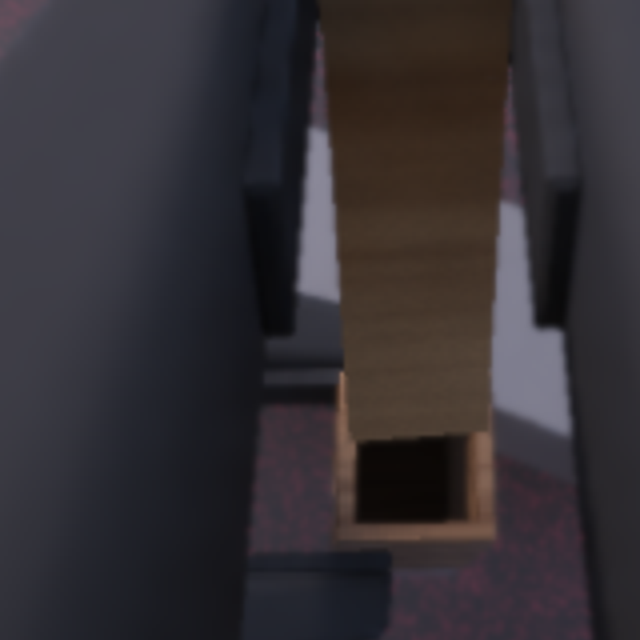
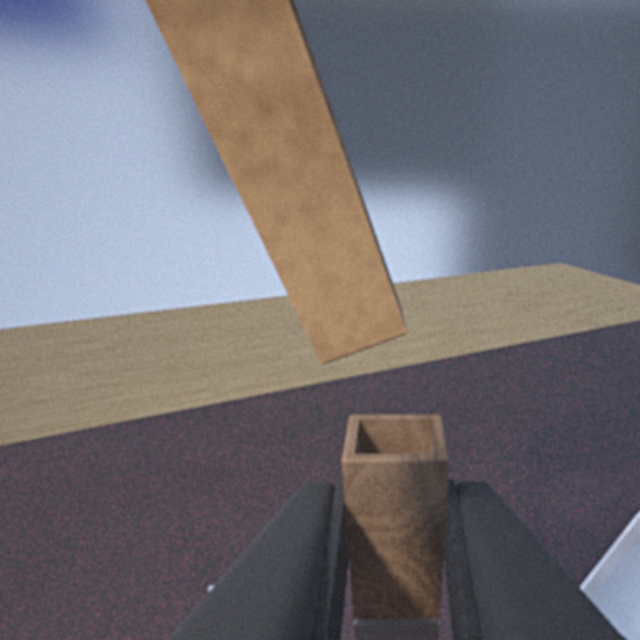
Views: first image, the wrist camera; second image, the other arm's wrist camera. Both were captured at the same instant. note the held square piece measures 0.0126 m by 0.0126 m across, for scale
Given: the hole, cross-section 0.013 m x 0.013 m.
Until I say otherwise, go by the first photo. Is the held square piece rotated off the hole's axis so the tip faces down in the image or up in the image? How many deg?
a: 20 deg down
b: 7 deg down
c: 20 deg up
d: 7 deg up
a
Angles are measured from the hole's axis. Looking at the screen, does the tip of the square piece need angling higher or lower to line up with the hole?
Higher
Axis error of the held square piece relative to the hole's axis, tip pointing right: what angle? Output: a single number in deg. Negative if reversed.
5
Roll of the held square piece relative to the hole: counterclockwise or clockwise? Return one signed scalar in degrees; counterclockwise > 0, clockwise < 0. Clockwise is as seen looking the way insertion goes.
3
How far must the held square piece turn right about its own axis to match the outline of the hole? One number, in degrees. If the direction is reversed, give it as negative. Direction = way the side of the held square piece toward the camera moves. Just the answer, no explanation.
-3
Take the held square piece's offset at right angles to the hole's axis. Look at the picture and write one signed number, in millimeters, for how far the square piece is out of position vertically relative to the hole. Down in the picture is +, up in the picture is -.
-4.5 mm
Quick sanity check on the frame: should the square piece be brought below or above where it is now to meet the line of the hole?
Below
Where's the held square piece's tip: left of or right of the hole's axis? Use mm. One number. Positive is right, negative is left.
-1.6
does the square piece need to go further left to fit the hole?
no
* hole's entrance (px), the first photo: [416, 454]
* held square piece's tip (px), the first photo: [415, 375]
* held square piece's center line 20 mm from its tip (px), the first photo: [414, 247]
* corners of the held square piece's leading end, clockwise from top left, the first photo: [348, 321], [474, 312], [487, 433], [349, 444]
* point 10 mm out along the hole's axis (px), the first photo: [424, 438]
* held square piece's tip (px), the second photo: [364, 334]
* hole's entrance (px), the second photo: [395, 435]
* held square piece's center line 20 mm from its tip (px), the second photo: [302, 184]
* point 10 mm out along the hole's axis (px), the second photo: [395, 378]
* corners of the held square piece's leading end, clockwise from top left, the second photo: [326, 334], [401, 306], [408, 334], [322, 366]
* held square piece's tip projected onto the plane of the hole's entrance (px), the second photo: [368, 439]
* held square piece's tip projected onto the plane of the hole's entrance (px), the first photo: [403, 408]
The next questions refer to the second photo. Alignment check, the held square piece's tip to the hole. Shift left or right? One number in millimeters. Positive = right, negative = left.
4.6
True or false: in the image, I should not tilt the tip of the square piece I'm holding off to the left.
False
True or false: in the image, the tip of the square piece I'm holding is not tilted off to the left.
True
